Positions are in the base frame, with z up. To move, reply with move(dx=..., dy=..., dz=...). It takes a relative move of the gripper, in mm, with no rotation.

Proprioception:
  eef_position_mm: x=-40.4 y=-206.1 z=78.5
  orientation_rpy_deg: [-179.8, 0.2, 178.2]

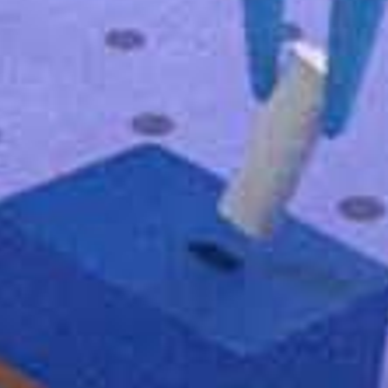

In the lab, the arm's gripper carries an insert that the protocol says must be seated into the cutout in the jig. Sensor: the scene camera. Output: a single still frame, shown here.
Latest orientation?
[-179.8, 0.2, 178.2]
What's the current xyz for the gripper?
x=-40.4 y=-206.1 z=78.5
